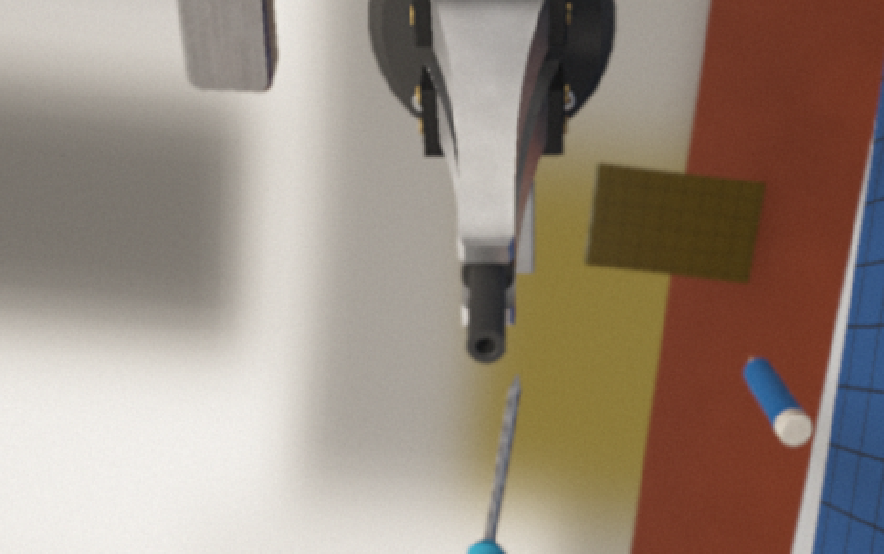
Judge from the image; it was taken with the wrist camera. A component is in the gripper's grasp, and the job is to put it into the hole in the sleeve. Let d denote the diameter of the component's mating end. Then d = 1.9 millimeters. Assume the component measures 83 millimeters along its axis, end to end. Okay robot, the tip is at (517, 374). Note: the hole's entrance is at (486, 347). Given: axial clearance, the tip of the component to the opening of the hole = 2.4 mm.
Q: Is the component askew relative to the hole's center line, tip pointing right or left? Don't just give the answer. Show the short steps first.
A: Tip at (517, 374)
20 mm back along its center line: (498, 486)
If it were straight, that would be at (519, 458)
The difference has a component of 20.2 px left
At about 6.73 px/mm, that's 20.2 / 6.73 = 3.0 mm
Its rear end leans asin(3.0 / 20) = 9° that way, so its tip points right
So: Right
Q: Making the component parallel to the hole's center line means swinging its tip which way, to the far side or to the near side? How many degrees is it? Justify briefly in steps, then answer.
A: If it were straight, the component would be seen about 37° from end-on
It's seen about 59° from end-on
Its rear end leans 59 - 37 = 22° to the far side, so its tip points to the near side
So: Far side, 22 degrees
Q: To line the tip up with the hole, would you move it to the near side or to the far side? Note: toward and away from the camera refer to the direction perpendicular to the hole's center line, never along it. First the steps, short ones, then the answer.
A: Tip at (517, 374), hole at (486, 347)
Gap along the axis ≈ 2.4 mm
Pushed straight in, it lands at (517, 365)
Its miss has a component of 17.8 px to the far side
Scale that way ≈ 5.08 px/mm
Offset = 17.8 / 5.08 = 3.5 mm
So: Near side
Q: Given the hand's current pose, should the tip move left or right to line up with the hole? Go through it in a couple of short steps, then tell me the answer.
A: Tip at (517, 374), hole at (486, 347)
Gap along the axis ≈ 2.4 mm
Pushed straight in, it lands at (517, 365)
Its miss has a component of 31.3 px right
Scale that way ≈ 6.24 px/mm
Offset = 31.3 / 6.24 = 5.0 mm
So: Left
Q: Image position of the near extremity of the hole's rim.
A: (486, 339)
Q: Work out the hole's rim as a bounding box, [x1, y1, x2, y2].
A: [476, 339, 496, 355]
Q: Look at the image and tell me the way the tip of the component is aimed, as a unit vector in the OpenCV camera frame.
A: [0.14, -0.90, 0.41]
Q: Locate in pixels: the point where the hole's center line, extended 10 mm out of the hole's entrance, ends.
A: (485, 386)
